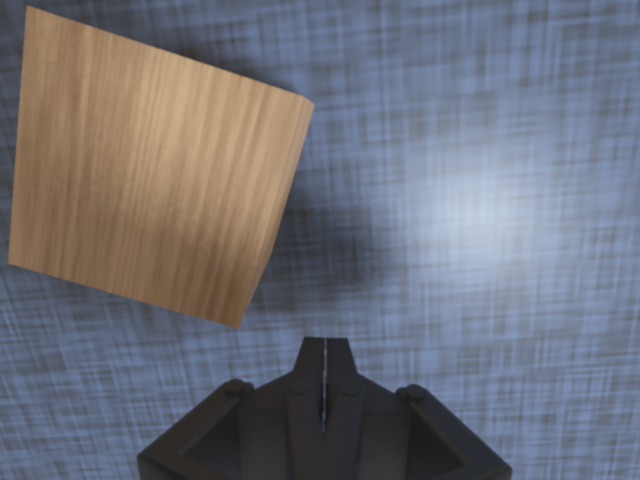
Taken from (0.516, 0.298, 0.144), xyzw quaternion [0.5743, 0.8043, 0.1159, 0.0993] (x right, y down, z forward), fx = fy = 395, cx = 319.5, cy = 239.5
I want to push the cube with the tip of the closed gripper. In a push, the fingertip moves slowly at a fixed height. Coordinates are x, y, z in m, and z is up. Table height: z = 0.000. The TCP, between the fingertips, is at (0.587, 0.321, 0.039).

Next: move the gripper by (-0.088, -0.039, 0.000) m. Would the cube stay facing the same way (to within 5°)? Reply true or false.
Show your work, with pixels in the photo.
The push goes from (325, 368) to (289, 21).
In the photo, it goes mostly up.
The center of mass is at (188, 169). Projected to the push's height, it's at (175, 174).
The push's line passes right of the center of mass.
Pushing up, right of the center of mass, turns it counterclockwise.
Answer: false

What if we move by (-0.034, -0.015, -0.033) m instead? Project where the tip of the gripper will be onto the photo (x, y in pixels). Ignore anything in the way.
(317, 225)

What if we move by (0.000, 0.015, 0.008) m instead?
(372, 399)

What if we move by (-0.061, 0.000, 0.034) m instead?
(430, 214)

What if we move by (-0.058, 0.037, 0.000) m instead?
(522, 235)
